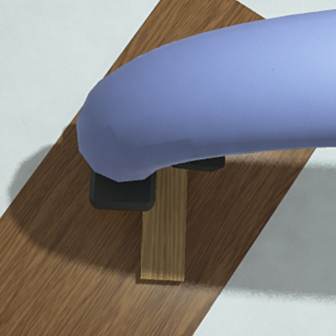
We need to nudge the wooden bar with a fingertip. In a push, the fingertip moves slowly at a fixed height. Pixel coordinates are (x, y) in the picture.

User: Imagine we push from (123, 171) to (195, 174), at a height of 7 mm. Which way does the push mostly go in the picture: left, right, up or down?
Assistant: right

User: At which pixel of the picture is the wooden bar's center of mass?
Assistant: (164, 215)

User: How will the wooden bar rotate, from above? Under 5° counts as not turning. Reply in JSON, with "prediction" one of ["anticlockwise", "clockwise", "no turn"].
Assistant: {"prediction": "clockwise"}
